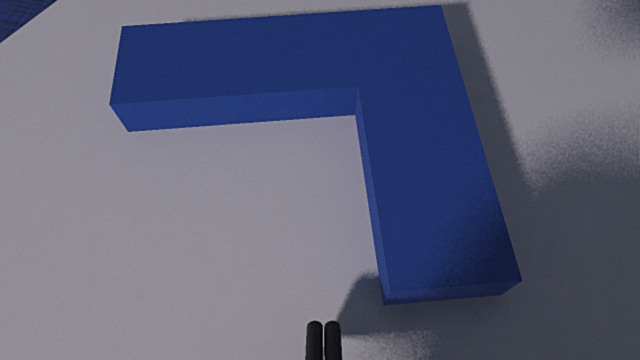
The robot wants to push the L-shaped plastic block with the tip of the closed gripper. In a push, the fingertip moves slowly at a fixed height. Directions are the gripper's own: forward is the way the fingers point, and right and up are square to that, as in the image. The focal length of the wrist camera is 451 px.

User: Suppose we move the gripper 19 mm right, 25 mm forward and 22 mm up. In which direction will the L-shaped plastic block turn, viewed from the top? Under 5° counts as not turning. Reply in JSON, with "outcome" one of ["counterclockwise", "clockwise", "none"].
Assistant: {"outcome": "counterclockwise"}
